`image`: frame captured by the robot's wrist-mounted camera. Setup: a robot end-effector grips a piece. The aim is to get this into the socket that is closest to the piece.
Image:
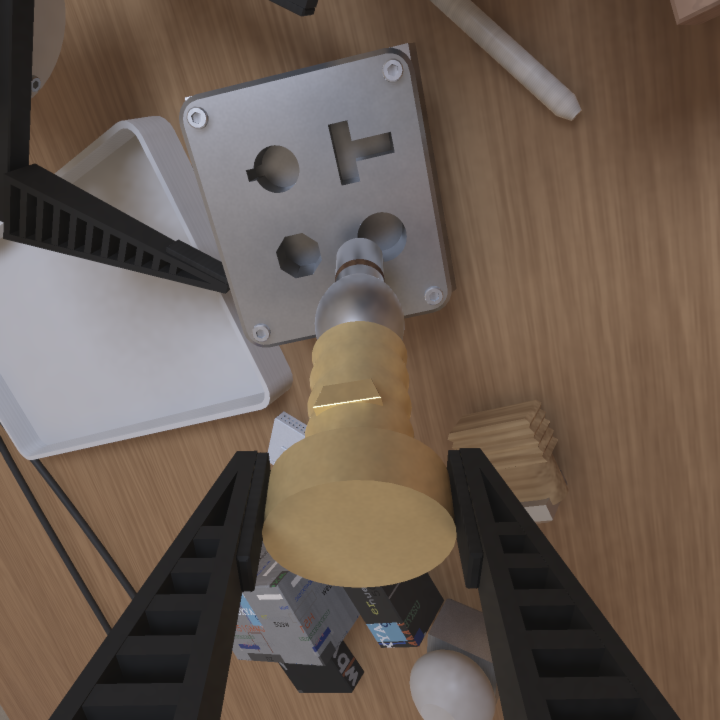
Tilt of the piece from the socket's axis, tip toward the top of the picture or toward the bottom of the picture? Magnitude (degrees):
Up, 21°
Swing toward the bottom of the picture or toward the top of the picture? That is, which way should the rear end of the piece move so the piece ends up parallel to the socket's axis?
Up
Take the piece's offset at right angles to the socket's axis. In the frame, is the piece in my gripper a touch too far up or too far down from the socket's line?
down
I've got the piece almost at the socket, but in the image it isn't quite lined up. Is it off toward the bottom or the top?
bottom
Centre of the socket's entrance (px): (382, 237)
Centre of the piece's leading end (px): (359, 257)
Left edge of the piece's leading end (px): (337, 257)
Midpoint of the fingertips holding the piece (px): (358, 465)
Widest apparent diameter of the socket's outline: 50 px
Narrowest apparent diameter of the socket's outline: 49 px
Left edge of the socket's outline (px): (357, 237)
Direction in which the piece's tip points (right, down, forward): [0.00, -0.67, 0.74]
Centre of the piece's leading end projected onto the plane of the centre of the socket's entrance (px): (359, 247)
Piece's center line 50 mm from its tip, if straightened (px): (362, 315)
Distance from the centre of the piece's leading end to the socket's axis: 7 mm
